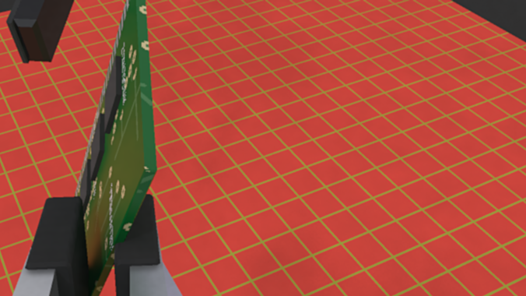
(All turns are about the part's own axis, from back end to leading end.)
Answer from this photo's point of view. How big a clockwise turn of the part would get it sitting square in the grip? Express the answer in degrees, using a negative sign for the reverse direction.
-16
